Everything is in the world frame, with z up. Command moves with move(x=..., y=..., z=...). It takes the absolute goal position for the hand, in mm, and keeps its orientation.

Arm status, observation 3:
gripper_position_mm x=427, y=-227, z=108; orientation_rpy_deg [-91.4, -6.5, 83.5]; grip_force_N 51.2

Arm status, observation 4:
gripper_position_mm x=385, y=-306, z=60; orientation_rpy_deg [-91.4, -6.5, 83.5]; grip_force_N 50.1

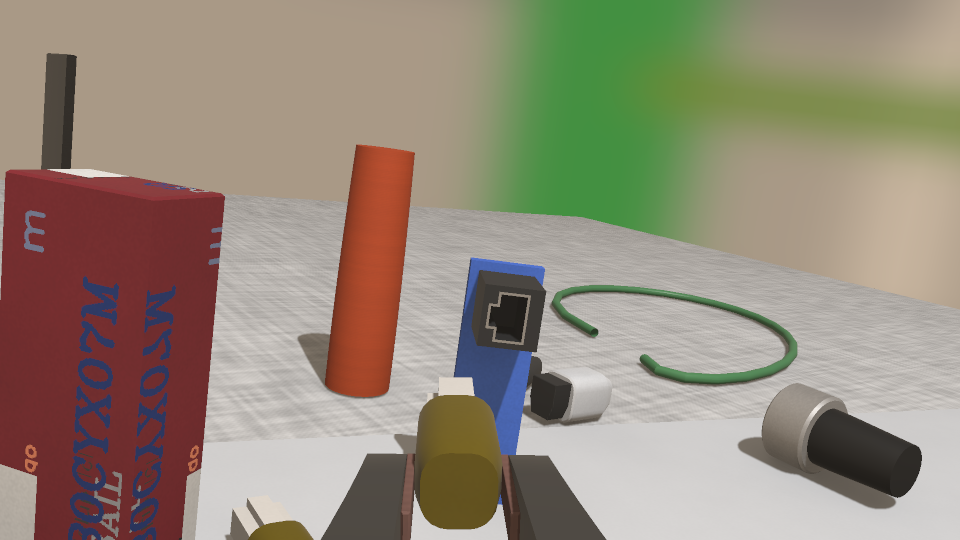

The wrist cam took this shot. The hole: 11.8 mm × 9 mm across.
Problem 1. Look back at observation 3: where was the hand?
x=427, y=-227, z=108
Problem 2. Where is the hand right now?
x=385, y=-306, z=60
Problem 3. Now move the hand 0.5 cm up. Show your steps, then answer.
Now at x=385, y=-306, z=60
Move by x=0, y=0, z=5
x: 385 + 0 = 385
y: -306 + 0 = -306
z: 60 + 5 = 65
Answer: move(x=385, y=-306, z=65)
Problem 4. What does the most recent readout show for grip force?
50.1 N
